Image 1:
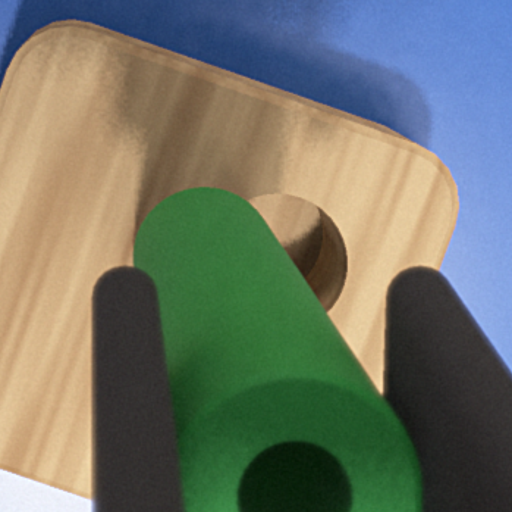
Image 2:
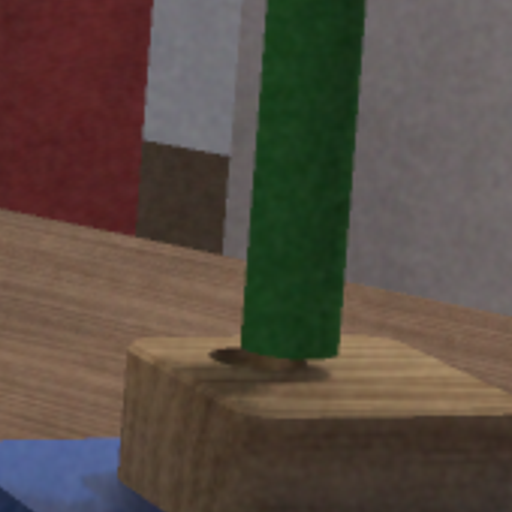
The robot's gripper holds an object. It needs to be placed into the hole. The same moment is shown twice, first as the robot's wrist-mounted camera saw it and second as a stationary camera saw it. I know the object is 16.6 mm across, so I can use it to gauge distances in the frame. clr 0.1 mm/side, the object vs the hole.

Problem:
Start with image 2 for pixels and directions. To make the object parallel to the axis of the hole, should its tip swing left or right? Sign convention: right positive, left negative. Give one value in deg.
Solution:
0
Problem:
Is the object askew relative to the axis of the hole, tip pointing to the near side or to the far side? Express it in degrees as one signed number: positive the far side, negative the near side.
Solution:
0
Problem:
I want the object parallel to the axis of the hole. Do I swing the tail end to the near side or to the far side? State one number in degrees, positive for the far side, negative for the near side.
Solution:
0
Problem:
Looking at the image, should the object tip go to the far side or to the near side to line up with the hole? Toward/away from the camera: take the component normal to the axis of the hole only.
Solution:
Far side
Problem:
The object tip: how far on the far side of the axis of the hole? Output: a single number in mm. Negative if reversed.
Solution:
-7
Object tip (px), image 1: (204, 257)
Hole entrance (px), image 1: (277, 264)
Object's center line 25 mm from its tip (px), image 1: (220, 301)
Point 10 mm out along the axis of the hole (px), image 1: (286, 280)
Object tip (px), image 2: (289, 349)
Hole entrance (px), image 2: (257, 358)
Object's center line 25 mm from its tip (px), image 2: (300, 201)
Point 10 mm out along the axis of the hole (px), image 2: (261, 300)
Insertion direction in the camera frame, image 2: [-0.08, 1.00, 0.02]
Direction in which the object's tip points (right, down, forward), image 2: [-0.08, 1.00, 0.02]
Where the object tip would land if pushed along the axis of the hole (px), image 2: (287, 370)
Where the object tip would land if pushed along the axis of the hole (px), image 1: (202, 252)
